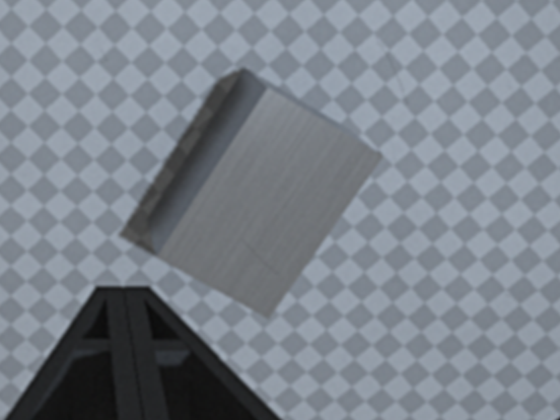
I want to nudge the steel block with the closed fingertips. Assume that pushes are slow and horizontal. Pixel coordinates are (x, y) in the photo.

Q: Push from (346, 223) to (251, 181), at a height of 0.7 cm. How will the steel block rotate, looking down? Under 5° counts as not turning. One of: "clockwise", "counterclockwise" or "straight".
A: straight
